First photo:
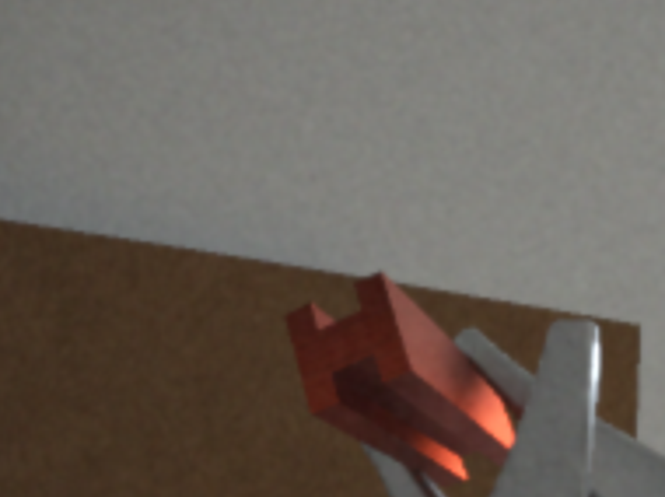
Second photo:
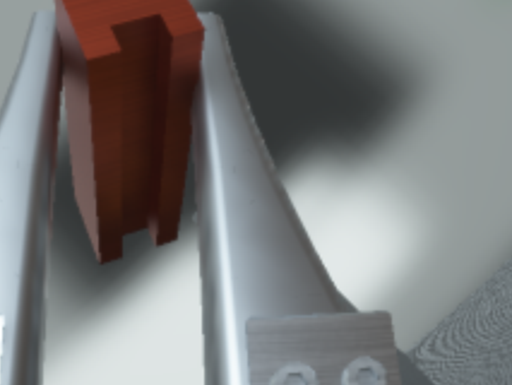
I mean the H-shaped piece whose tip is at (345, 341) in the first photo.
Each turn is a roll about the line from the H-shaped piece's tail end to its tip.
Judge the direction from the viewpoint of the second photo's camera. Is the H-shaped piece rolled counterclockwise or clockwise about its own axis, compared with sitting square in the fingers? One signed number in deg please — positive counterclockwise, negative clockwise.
20

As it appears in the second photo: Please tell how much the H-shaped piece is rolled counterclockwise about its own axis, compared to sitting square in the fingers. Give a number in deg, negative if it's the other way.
20

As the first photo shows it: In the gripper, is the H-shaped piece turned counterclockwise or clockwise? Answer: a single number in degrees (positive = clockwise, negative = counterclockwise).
20

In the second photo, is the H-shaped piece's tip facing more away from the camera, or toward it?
away

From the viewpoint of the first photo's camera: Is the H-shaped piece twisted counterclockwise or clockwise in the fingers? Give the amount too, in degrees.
clockwise, 20°

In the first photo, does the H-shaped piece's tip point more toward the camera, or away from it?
toward
